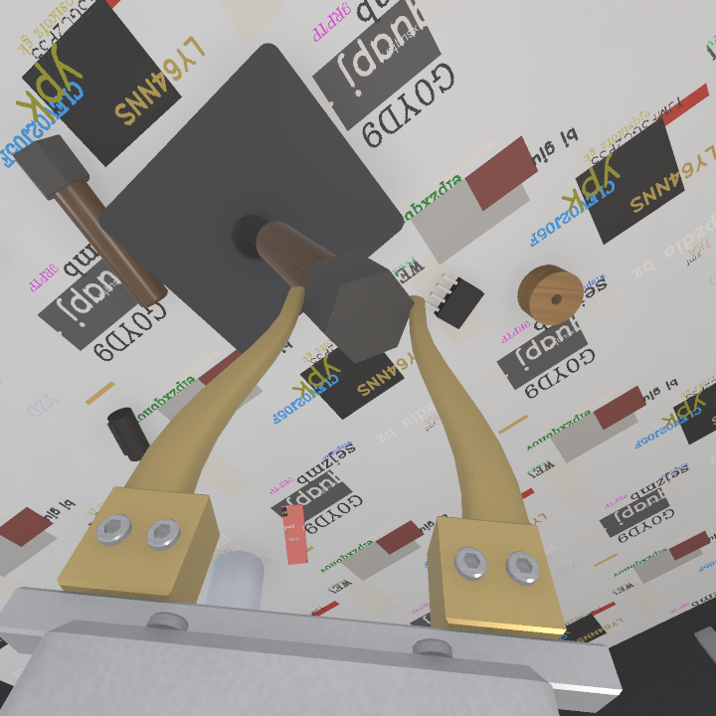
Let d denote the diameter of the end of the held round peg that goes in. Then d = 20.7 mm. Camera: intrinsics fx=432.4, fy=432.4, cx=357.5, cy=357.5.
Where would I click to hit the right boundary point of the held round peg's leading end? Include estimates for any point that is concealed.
x=291, y=240
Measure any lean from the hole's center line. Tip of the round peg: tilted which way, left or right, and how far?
19° to the left
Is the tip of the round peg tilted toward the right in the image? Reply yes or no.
no
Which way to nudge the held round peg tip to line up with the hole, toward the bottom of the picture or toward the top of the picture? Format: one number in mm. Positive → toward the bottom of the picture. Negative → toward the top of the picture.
0.5
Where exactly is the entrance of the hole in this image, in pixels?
x=254, y=237
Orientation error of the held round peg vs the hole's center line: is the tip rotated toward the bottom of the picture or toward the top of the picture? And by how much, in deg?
Up, 2°
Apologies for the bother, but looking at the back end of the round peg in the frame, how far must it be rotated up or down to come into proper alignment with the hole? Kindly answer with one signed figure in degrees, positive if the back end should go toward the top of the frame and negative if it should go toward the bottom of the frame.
+2°
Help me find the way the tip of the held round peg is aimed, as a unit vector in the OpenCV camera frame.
[-0.43, -0.44, 0.79]
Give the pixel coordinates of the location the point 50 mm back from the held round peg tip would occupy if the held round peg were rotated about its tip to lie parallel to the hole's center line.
x=267, y=267
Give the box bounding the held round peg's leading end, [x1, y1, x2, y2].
[259, 224, 291, 258]
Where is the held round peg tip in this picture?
x=275, y=241
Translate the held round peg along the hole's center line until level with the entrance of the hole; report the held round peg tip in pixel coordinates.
x=277, y=236
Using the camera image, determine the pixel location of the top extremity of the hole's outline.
x=252, y=216
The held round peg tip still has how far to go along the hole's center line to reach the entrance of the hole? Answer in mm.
Unclear from nearly end-on: probably 9 to 35 mm. A side view would settle it.
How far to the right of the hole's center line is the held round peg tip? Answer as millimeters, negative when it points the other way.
11.7
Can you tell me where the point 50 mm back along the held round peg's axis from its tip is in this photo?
x=309, y=269
